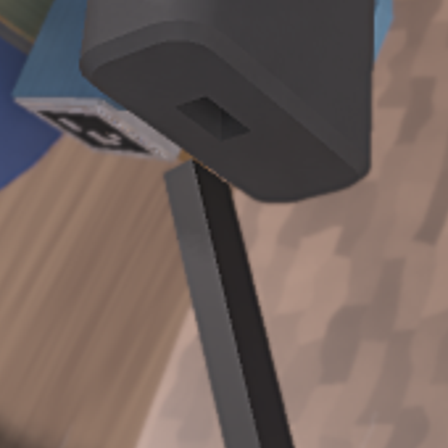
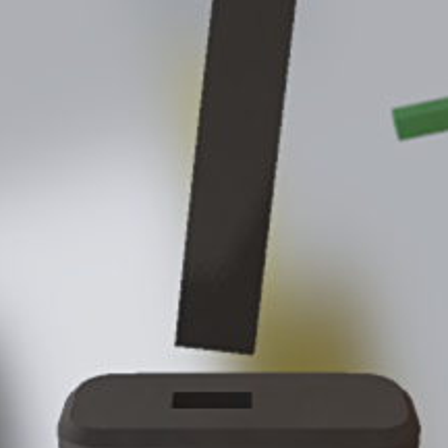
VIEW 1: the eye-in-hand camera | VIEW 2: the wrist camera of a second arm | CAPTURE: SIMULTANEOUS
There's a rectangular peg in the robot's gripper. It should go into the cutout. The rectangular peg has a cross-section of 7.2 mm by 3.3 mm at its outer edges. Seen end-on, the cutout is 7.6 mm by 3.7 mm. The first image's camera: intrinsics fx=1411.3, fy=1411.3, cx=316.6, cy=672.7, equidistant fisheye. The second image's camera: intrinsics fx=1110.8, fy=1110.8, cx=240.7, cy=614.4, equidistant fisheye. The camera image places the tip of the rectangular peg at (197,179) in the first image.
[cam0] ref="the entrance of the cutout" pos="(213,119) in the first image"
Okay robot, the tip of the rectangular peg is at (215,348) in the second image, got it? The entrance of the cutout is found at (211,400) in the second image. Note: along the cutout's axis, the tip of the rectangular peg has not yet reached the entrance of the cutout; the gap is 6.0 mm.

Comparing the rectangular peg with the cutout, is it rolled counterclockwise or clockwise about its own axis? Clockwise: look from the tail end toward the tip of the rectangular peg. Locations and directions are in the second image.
clockwise

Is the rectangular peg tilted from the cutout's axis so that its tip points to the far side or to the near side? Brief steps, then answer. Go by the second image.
If it were straight, the rectangular peg would be seen about 68° from end-on
It's seen about 82° from end-on
Its tail end leans 82 - 68 = 14° to the far side, so its tip points to the near side
So: near side

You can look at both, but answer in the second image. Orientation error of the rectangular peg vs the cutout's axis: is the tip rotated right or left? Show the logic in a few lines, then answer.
Tip at (215,348)
20 mm back along its center line: (239,131)
If it were straight, that would be at (213,133)
The difference has a component of 27.3 px right
At about 11.6 px/mm, that's 27.3 / 11.6 = 2.4 mm
Its tail end leans asin(2.4 / 20) = 7° that way, so its tip points left
So: left

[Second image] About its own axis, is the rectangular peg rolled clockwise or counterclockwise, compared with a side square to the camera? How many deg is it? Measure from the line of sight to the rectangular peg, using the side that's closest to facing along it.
clockwise, 4 deg

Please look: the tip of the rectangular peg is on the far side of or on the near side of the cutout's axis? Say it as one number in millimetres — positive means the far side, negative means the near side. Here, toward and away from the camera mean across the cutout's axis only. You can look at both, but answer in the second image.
-1.8
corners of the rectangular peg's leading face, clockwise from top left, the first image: (162,173), (191,158), (230,185), (201,199)
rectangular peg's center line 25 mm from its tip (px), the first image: (252,414)
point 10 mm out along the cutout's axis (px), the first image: (206,209)
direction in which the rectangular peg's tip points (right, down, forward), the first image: [-0.23, -0.96, 0.18]
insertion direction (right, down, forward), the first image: [0.03, -0.99, 0.16]
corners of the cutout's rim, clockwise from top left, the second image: (172,392), (251,392), (251,408), (170,408)
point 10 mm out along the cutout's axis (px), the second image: (210,301)
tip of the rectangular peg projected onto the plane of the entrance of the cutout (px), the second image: (215,407)
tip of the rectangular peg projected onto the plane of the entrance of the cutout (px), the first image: (201,126)
